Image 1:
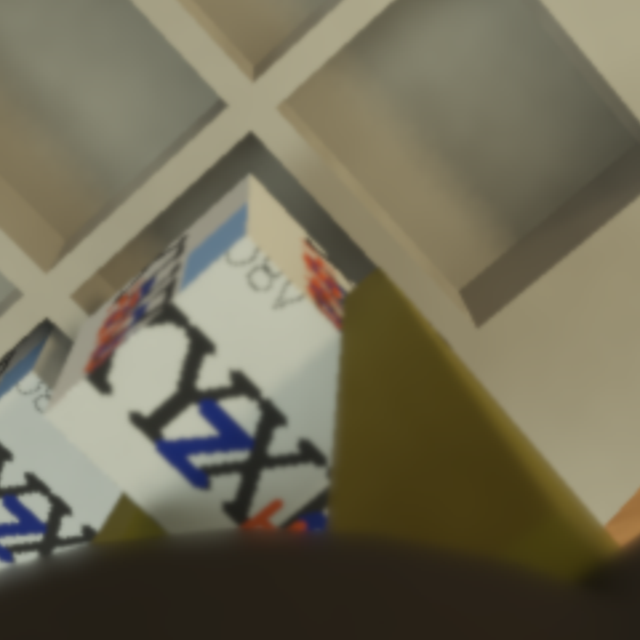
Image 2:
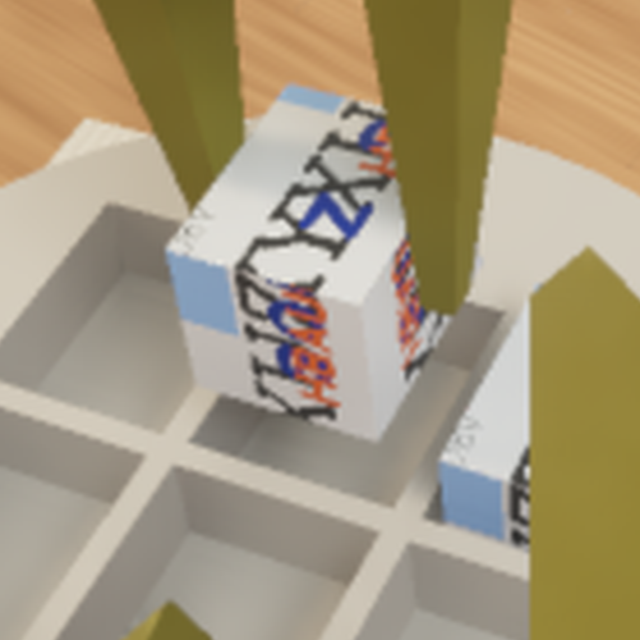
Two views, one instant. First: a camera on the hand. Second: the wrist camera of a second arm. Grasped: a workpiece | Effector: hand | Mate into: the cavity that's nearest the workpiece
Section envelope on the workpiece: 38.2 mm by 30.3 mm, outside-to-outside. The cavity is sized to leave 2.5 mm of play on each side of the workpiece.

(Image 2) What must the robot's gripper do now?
It's lined up and straight, so guide it straight in.
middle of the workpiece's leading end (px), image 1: [263, 350]
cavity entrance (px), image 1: [262, 322]
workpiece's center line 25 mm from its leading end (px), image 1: [263, 430]
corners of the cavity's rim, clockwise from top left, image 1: [68, 296], [251, 129], [453, 348], [273, 497]
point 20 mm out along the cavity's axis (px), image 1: [262, 375]
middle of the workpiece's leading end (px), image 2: [341, 326]
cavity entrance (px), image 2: [349, 375]
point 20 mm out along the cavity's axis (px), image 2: [337, 289]
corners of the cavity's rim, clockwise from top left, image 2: [310, 257], [505, 311], [393, 509], [186, 442]
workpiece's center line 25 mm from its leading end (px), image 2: [325, 210]
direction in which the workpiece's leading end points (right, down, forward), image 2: [0.08, 0.68, 0.73]
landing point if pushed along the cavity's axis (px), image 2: [348, 375]
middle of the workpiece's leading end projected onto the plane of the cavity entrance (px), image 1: [263, 321]
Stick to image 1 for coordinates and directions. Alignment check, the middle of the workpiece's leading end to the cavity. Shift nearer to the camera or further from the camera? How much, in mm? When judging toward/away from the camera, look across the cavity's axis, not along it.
0 mm
